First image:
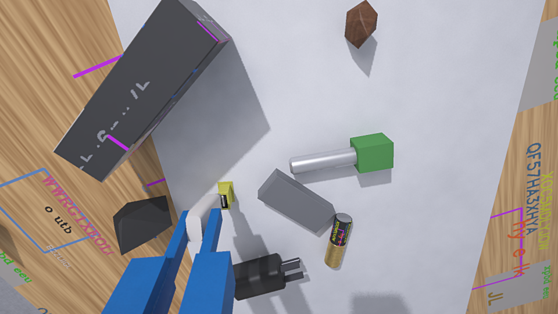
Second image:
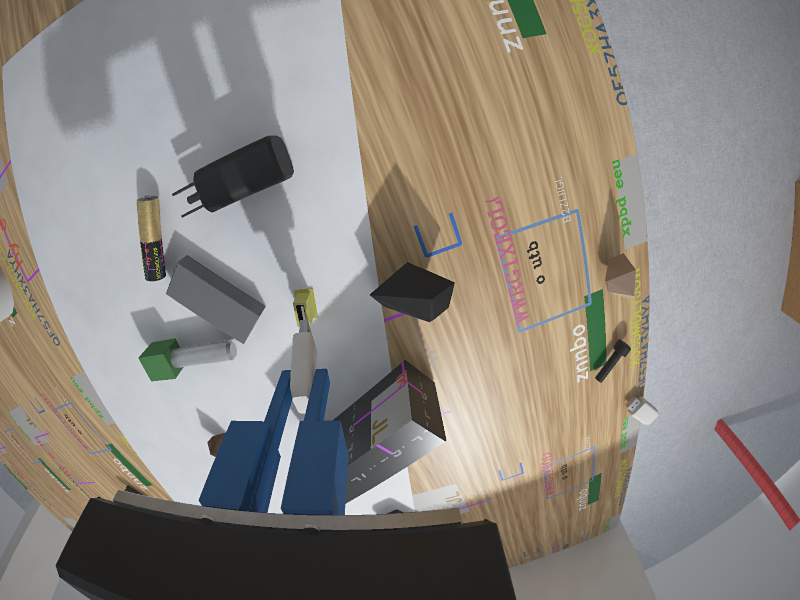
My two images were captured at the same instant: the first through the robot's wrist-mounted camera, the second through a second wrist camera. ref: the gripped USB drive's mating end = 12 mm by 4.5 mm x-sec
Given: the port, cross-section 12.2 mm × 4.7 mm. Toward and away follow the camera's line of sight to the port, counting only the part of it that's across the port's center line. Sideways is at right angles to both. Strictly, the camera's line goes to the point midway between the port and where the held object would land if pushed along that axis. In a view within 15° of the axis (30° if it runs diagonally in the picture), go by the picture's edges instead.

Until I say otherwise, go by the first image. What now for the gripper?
Tilt the gripped USB drive's back end 10 deg right and 14 deg away from the camera, pivoting on its tip. Shift the gripped USB drive 4 mm right and 3 mm away from the camera. Then slide it straight in.
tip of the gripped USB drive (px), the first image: (218,201)
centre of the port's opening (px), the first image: (224,201)
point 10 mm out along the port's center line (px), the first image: (222,209)
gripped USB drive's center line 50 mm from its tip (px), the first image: (194,229)
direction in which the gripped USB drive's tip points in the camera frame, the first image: [0.06, -0.14, 0.99]
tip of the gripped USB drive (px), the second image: (305,327)
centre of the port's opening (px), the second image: (301,314)
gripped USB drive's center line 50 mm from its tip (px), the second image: (304,404)
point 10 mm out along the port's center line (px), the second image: (298,323)
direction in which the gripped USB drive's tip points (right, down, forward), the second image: [-0.15, -0.67, 0.73]
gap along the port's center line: 6 mm
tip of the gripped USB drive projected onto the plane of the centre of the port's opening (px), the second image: (307,321)
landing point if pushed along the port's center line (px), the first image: (219,196)
